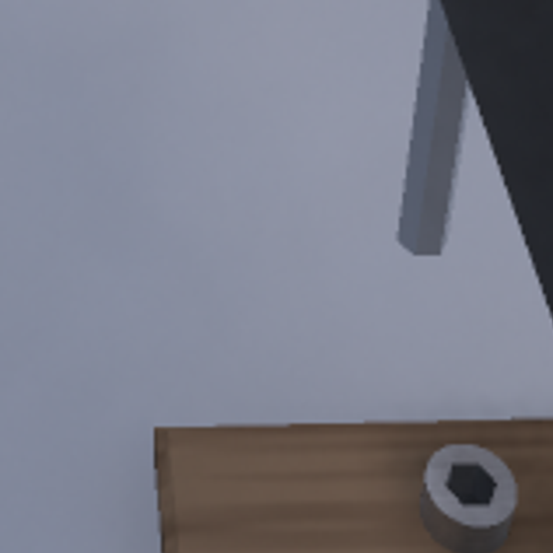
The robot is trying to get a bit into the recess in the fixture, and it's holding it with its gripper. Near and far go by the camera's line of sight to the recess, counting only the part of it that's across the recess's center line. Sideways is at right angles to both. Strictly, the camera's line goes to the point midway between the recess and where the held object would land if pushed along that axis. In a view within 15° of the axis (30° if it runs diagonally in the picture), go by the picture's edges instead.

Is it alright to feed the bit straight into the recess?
Not yet. Swing the bit's tail end 8.0° nearer to the camera, pivoting on its tip. Move the bit 9.2 mm to the right. Then guide it straight in.
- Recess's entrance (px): (471, 484)
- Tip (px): (421, 242)
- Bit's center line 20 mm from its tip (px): (445, 76)
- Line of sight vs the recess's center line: 32.9°
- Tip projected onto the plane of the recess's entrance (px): (385, 456)
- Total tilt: 8.1°
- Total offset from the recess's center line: 9.2 mm
